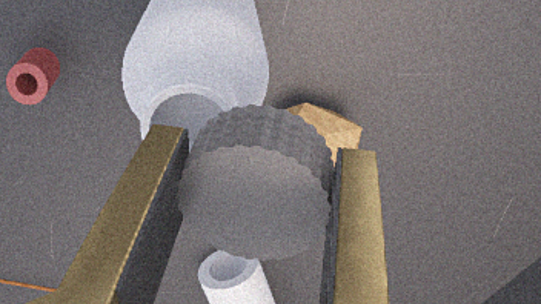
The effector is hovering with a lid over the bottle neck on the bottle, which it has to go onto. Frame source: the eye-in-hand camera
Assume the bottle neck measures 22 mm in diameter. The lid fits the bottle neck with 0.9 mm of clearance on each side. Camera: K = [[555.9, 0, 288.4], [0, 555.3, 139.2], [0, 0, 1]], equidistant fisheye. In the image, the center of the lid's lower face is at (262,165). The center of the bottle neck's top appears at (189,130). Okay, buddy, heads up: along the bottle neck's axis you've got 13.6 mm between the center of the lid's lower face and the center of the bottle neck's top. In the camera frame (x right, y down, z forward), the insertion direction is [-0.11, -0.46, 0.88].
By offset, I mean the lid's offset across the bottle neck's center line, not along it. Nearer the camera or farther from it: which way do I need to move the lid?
Nearer the camera.

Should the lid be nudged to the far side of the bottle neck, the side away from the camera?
No

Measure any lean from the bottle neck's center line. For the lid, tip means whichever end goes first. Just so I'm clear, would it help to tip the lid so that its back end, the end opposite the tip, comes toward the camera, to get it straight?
Yes

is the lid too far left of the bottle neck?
no

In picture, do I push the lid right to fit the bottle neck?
No

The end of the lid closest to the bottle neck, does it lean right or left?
It leans right.

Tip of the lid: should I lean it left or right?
Left.
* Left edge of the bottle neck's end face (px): (142,131)
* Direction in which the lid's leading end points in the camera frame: [0.11, -0.59, 0.80]
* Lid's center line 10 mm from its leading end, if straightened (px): (266,191)
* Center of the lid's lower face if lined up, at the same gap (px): (186,160)
